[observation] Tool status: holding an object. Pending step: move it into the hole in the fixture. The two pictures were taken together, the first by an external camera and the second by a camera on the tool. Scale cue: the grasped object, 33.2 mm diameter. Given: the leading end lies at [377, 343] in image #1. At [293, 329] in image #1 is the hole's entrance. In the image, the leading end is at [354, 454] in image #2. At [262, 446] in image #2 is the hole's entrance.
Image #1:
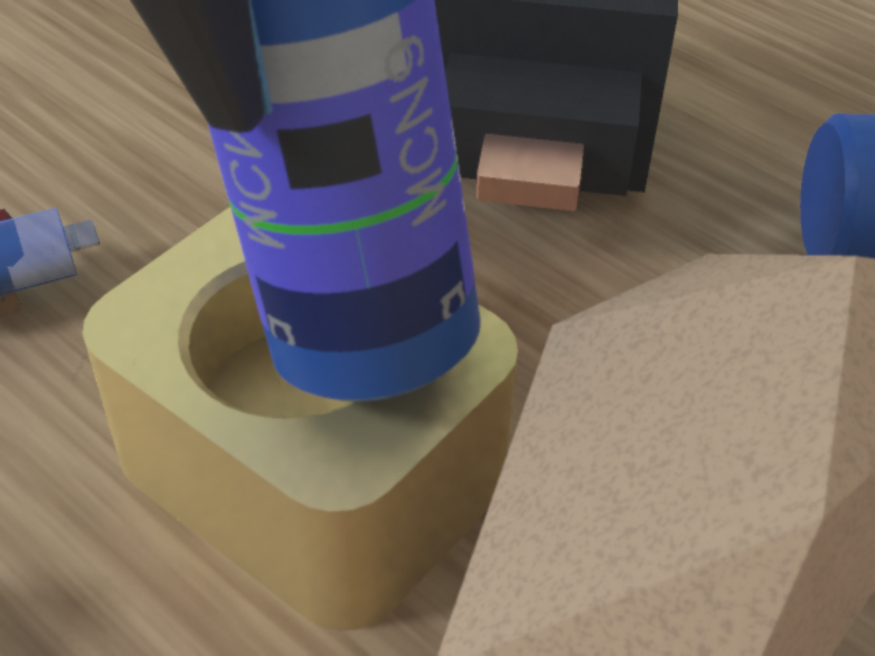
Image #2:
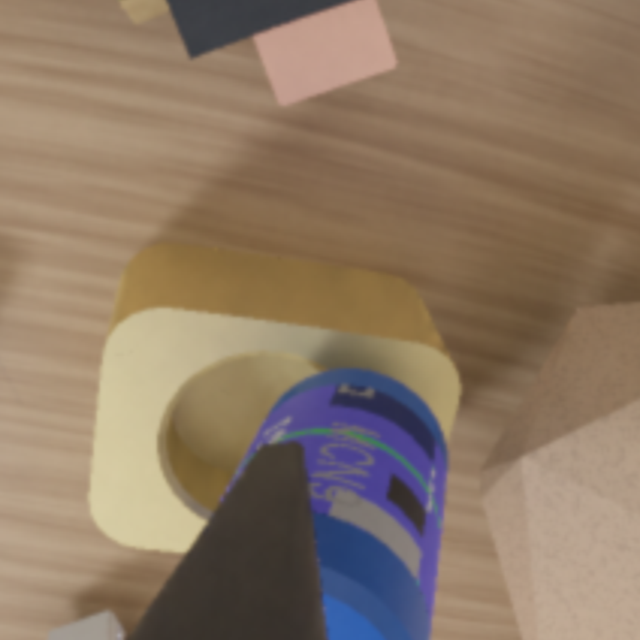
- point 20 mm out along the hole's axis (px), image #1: [284, 239]
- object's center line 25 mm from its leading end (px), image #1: [348, 204]
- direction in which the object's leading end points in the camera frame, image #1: [0.14, 0.81, 0.57]
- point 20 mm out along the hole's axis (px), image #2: [268, 507]
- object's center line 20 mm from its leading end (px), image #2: [338, 503]
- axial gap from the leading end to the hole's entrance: 4.6 mm
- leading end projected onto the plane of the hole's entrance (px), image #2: [351, 441]
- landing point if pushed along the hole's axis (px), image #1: [378, 363]
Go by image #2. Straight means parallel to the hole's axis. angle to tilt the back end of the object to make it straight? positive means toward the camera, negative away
-9°
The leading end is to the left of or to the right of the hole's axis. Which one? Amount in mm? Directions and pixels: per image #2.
15.7 mm right
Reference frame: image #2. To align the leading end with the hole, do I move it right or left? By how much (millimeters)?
15.7 mm left
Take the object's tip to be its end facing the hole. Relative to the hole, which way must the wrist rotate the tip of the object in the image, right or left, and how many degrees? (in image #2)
Left, 13 degrees
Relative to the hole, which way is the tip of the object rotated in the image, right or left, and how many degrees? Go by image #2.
Right, 13 degrees
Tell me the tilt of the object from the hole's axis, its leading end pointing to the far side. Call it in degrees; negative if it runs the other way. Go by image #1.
-13
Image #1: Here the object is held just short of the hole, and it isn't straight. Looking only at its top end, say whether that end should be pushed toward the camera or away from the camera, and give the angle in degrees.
Toward the camera, 13°
